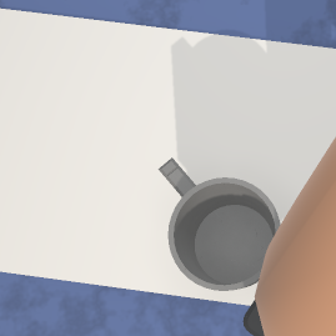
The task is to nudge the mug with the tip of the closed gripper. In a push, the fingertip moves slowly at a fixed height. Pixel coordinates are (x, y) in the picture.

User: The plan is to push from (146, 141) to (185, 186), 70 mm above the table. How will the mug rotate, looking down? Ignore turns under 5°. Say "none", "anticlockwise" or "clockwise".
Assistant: none
